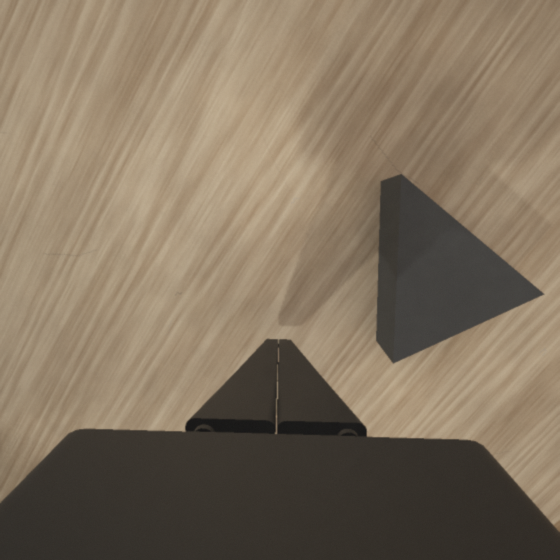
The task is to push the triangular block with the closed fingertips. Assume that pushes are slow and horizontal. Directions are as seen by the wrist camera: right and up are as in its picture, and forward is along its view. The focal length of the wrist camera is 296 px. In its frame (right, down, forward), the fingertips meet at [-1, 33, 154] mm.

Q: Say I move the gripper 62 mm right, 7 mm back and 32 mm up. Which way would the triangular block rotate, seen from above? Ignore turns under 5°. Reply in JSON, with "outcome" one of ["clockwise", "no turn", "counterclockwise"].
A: {"outcome": "no turn"}

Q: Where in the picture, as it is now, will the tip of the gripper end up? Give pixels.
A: [403, 281]

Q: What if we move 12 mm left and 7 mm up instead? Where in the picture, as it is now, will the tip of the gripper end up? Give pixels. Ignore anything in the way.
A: [255, 329]

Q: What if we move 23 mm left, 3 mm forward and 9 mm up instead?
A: [234, 325]
